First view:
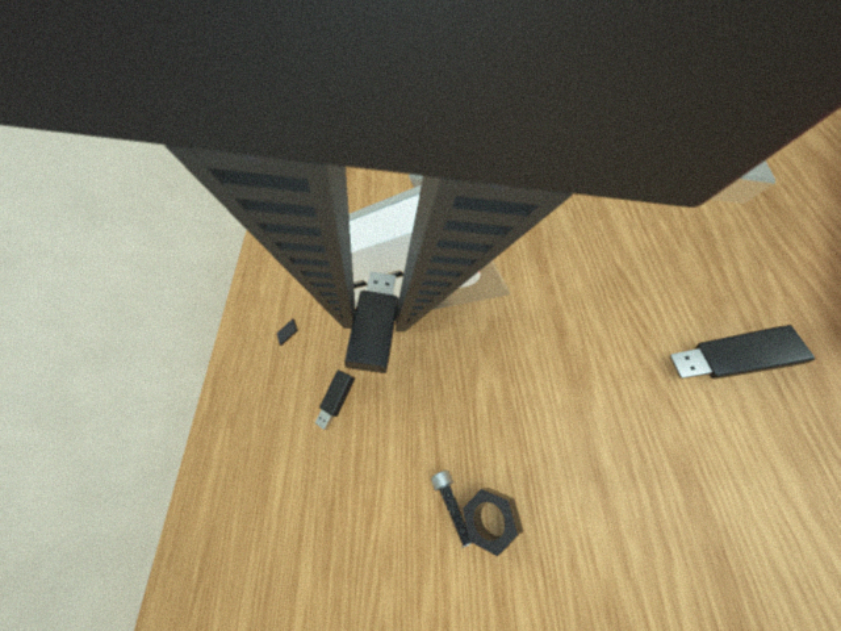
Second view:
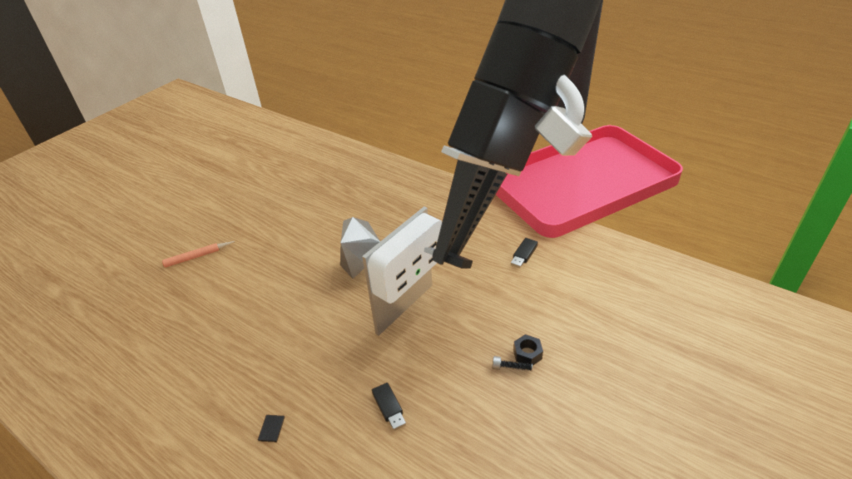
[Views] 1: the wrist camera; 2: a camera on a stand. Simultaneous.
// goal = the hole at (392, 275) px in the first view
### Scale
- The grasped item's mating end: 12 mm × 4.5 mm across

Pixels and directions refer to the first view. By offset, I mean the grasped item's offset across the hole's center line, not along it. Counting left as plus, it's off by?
4 mm

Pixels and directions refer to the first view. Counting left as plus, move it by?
-4 mm

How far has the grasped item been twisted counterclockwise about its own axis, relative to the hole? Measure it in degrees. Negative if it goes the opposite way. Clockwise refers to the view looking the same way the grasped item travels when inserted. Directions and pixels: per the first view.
-37

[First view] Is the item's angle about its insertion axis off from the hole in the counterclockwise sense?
No.

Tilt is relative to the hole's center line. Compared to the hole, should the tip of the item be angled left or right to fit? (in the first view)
Left.

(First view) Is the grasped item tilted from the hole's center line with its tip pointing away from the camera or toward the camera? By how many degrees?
away, 6°

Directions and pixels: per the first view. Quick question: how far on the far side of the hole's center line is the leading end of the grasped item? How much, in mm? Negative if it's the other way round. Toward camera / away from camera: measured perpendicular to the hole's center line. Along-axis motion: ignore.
-15
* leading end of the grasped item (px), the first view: [383, 276]
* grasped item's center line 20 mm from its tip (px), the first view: [376, 312]
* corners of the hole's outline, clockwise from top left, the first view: [379, 275], [399, 270], [405, 275], [384, 280]
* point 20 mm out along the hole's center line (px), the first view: [389, 309]
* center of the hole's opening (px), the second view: [416, 260]
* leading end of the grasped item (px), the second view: [427, 249]
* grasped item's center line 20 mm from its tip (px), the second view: [444, 255]
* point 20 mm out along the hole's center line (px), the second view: [433, 268]
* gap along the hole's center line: 10 mm
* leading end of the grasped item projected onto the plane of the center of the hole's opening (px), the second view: [419, 245]
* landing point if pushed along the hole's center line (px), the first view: [384, 258]

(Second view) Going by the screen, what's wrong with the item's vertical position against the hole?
It's high

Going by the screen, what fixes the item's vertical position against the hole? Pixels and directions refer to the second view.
Bring it lower
